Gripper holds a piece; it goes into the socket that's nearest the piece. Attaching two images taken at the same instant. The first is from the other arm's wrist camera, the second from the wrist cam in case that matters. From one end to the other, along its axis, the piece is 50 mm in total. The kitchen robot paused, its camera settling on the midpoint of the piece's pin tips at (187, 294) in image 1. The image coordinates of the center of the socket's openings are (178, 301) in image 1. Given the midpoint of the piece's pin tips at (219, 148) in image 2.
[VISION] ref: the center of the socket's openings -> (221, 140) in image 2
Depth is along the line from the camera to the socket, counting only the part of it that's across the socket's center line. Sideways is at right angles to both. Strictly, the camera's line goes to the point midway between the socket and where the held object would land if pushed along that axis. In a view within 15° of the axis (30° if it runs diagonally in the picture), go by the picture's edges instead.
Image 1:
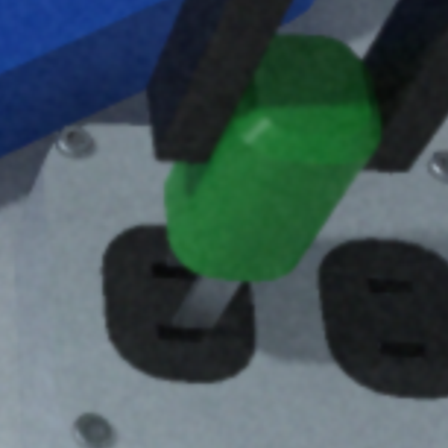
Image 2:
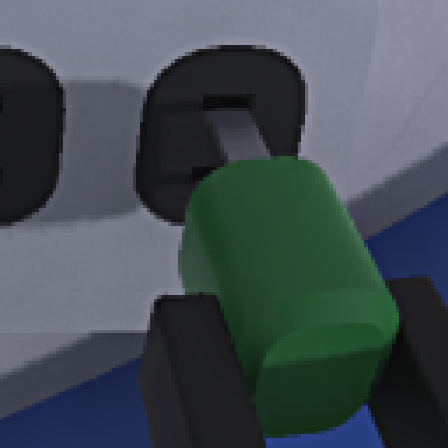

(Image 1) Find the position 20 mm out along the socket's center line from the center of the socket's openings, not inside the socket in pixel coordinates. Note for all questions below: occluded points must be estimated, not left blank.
(224, 234)

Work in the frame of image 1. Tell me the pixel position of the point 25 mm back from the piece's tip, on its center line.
(242, 200)

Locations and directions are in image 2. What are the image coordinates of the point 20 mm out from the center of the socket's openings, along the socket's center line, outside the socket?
(252, 213)

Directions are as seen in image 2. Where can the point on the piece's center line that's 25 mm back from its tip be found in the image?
(263, 250)

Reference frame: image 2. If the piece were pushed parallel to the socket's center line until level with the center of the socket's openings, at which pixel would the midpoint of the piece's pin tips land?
(216, 140)

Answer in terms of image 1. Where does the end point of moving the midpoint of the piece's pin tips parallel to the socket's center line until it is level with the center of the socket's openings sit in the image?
(183, 301)

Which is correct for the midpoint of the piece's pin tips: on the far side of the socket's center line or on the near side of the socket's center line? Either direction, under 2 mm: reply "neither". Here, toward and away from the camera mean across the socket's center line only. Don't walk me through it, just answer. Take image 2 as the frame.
neither

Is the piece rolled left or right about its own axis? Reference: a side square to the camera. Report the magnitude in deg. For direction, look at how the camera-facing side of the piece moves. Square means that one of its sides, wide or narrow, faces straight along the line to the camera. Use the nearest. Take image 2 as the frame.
28° right

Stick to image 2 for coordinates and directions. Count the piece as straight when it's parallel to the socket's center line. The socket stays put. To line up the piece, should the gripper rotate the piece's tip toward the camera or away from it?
Rotate the tip 3° away from the camera.

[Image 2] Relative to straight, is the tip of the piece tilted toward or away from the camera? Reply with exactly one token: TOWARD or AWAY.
TOWARD

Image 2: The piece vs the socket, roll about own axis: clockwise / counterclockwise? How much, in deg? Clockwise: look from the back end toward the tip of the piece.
0°

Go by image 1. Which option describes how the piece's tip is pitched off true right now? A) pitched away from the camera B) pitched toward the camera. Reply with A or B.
B

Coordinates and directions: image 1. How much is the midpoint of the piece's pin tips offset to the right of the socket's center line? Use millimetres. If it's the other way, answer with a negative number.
1
